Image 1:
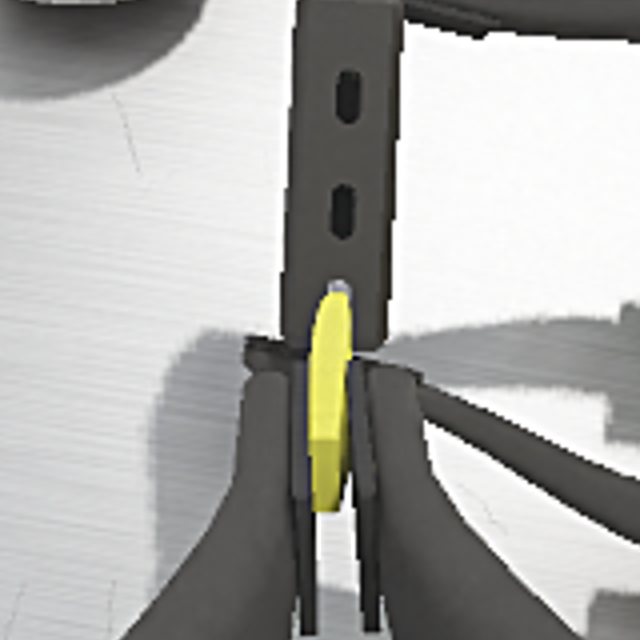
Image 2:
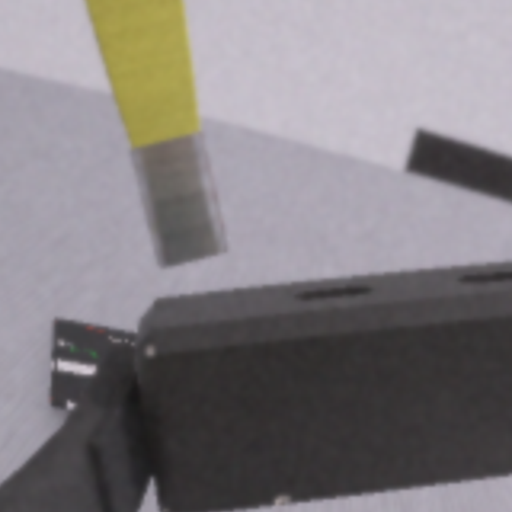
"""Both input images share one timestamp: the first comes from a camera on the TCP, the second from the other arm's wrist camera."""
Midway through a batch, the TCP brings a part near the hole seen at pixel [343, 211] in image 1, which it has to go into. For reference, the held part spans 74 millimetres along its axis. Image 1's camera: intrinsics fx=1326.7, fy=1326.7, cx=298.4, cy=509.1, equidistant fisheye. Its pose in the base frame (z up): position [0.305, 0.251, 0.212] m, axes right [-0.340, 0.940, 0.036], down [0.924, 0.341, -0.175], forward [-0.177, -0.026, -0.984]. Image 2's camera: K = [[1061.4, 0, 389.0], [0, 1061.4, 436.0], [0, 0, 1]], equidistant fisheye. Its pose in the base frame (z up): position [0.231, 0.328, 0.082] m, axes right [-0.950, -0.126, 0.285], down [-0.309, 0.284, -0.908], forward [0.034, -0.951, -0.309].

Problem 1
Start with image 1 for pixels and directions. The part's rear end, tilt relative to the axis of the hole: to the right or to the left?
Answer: Left
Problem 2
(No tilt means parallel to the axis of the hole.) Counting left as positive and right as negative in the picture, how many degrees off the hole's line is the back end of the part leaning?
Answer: 4°
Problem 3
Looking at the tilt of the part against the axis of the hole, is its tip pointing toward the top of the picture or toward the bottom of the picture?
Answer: Up
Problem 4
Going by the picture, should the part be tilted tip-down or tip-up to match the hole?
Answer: tip-down
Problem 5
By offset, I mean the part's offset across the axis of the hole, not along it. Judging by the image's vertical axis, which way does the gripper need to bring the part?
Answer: Up
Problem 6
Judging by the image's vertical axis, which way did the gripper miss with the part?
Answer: Down
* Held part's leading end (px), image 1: [339, 305]
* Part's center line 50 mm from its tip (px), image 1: [332, 396]
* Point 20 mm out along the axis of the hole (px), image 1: [354, 202]
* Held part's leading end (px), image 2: [194, 258]
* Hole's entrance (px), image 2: [333, 293]
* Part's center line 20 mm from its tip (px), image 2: [139, 24]
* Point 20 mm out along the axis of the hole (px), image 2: [315, 56]
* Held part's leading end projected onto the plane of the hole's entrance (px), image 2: [199, 307]
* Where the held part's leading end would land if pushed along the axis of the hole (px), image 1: [337, 304]
